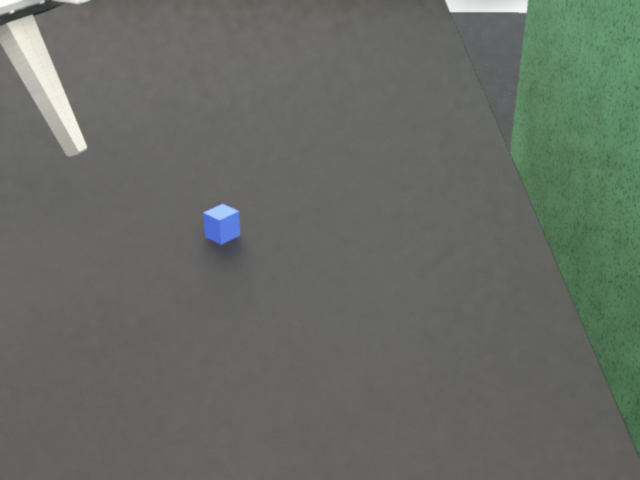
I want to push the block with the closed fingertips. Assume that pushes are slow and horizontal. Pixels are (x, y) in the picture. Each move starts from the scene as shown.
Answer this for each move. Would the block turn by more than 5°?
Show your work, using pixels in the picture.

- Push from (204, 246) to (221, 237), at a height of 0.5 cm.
Center of mass: (221, 224)
Looking along the push, its line passes 0.7 cm right of the center of mass.
Pushing on the right turns it counterclockwise.
Answer: Yes.

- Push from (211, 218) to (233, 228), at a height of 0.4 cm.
Center of mass: (221, 224)
Looking along the push, its line passes 1.1 cm left of the center of mass.
Pushing on the left turns it clockwise.
Answer: Yes.

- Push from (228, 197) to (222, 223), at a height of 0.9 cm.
Center of mass: (221, 224)
The line of the push goes through the center of mass.
That leaves almost no lever to turn it.
Answer: No.
